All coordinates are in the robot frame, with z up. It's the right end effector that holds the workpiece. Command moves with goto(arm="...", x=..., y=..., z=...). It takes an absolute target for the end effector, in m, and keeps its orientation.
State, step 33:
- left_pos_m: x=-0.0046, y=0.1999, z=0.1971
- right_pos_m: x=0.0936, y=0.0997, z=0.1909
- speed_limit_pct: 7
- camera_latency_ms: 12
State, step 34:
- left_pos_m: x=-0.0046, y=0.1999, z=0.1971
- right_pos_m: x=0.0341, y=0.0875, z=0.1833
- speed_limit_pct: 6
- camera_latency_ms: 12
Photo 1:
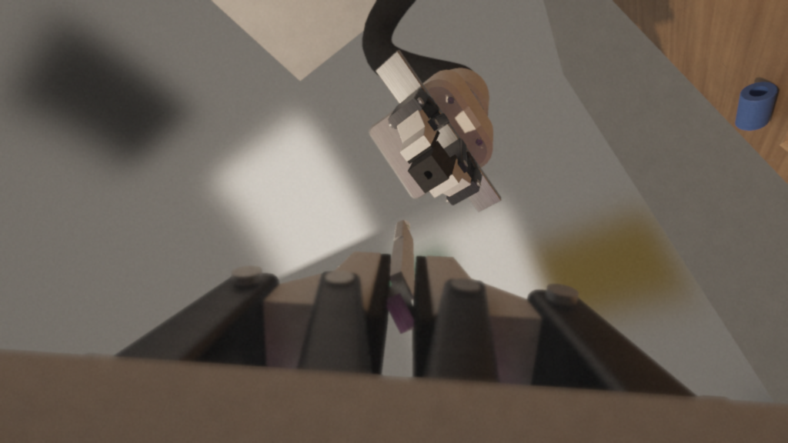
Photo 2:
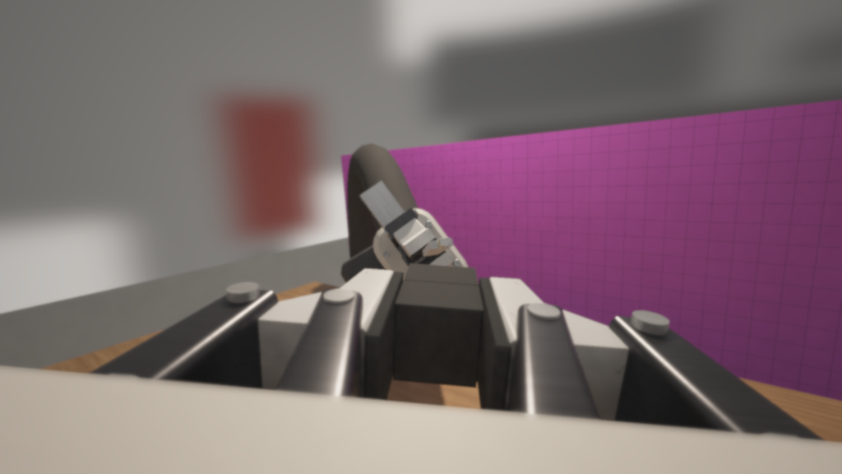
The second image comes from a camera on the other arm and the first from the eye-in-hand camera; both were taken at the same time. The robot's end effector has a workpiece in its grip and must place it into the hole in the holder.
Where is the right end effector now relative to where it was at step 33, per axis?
x=-0.0595, y=-0.0122, z=-0.0076
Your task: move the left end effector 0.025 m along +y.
goto(arm="left", x=-0.0046, y=0.2249, z=0.1971)
